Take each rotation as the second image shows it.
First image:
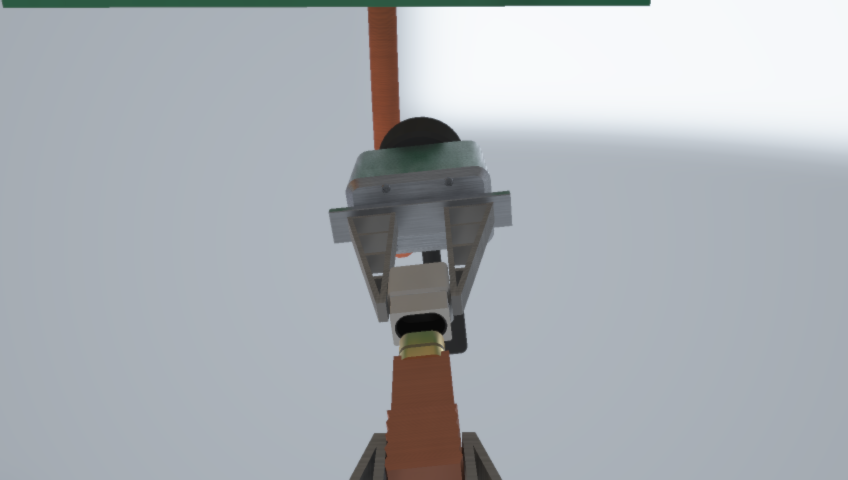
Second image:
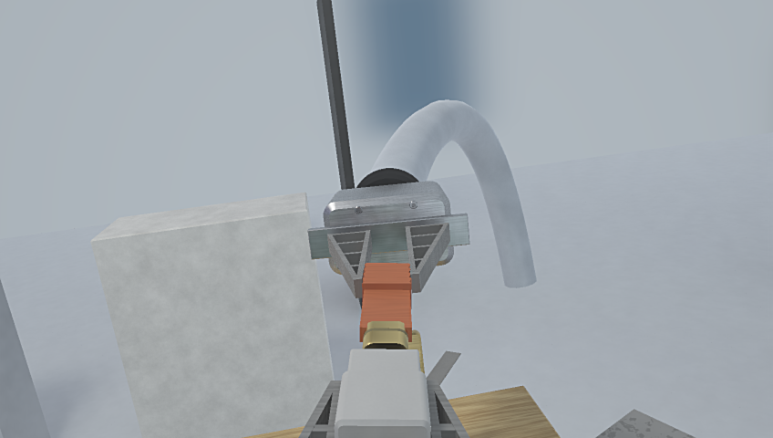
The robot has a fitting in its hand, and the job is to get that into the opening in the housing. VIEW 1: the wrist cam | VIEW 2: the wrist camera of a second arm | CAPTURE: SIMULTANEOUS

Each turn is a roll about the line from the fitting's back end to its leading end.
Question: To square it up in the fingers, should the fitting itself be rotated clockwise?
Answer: no
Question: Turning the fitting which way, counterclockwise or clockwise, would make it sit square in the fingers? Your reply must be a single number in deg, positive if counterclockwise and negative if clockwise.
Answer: 5.7
